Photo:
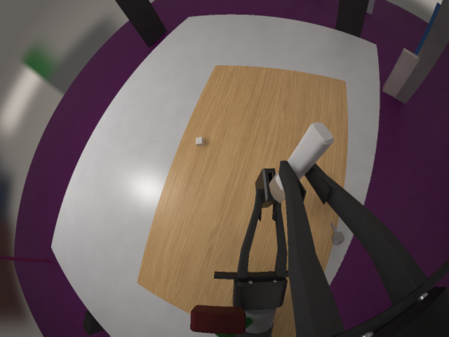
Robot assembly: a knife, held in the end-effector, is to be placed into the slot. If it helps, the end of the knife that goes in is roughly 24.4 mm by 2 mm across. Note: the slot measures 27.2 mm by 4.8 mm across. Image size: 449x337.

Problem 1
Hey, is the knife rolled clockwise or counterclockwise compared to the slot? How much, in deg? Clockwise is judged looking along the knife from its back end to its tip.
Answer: 22 degrees counterclockwise
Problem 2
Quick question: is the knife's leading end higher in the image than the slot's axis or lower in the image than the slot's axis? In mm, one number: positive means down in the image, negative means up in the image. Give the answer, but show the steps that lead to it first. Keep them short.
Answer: Tip at (272, 195), slot at (271, 183)
Gap along the axis ≈ 10.7 mm
Pushed straight in, it lands at (270, 197)
Its miss has a component of 14.3 px down in the image
Scale that way ≈ 0.82 px/mm
Offset = 14.3 / 0.82 = 17.4 mm
Final answer: 17.4
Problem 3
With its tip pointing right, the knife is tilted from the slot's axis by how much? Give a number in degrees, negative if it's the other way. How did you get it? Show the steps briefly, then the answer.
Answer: Tip at (272, 195)
50 mm back along its center line: (289, 175)
If it were straight, that would be at (286, 184)
The difference has a component of 5.0 px right
At about 1.06 px/mm, that's 5.0 / 1.06 = 4.7 mm
Its back end leans asin(4.7 / 50) = 5° that way, so its tip points left
Final answer: -5
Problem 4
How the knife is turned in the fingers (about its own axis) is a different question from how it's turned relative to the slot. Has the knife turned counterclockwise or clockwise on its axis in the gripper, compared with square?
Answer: Counterclockwise
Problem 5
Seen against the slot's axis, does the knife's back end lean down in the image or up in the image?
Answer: Up
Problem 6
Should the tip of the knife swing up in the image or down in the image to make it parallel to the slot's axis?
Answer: Up
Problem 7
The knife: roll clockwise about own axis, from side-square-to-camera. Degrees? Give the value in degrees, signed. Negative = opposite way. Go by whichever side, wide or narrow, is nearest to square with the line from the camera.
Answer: 21
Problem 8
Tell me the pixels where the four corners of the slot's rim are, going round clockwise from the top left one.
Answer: (268, 172), (272, 172), (274, 194), (270, 194)
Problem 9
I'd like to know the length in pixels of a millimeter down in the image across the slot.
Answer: 0.8
